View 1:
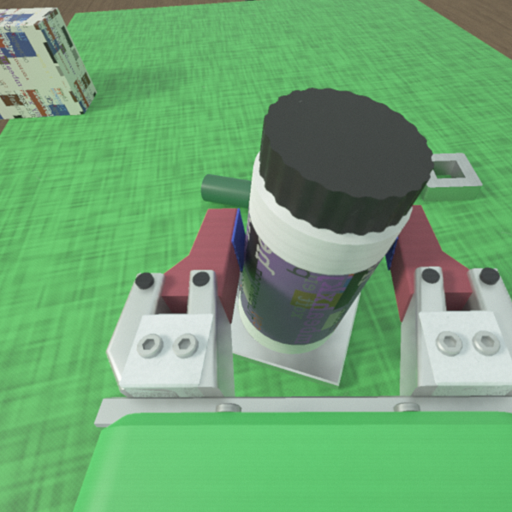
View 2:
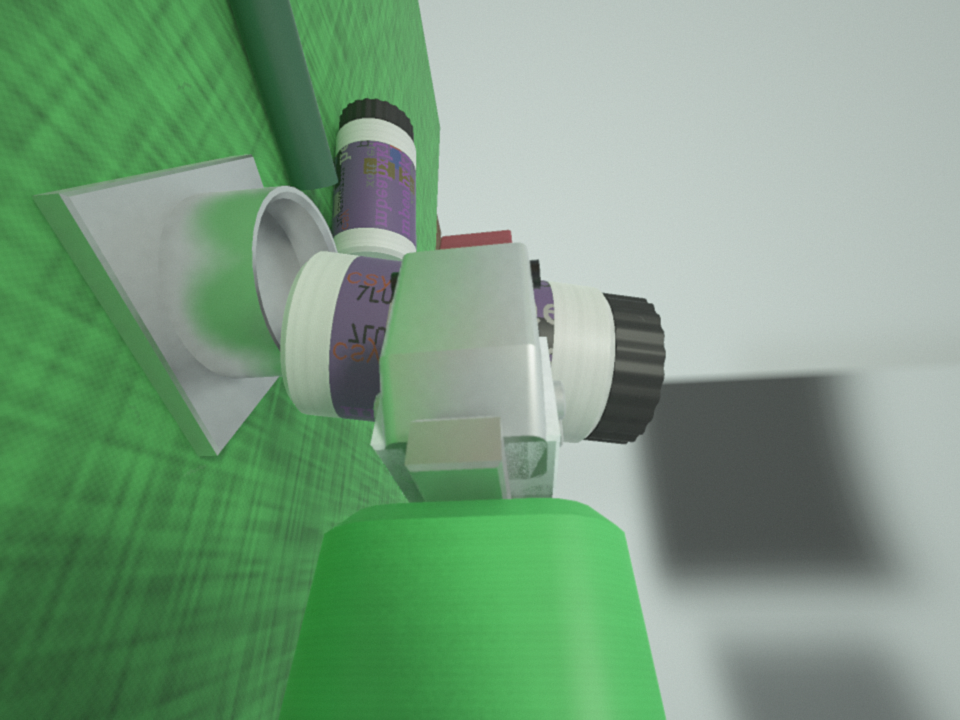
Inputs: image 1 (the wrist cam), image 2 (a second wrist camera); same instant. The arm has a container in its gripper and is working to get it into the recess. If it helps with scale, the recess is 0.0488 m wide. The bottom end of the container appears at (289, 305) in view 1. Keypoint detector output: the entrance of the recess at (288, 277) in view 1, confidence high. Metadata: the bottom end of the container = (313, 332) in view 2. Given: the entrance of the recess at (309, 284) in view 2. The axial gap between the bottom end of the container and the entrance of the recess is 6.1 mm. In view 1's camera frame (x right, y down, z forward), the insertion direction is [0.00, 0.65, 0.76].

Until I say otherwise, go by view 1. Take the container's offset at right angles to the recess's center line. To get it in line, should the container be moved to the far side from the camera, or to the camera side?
To the far side from the camera, 19.6 mm.
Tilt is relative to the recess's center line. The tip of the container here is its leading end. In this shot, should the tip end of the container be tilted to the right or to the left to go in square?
It should be tilted to the right.
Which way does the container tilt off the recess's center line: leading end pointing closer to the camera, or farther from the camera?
farther
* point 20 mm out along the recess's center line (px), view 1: (286, 251)
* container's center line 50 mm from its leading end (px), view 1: (315, 235)
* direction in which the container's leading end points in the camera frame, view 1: [-0.20, 0.60, 0.77]
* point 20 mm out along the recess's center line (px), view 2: (374, 279)
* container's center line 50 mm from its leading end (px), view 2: (494, 354)
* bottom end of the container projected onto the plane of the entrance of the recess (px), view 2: (292, 334)
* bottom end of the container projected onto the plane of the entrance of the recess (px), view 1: (290, 312)
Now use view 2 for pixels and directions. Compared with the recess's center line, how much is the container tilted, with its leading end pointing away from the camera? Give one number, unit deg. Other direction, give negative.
-5
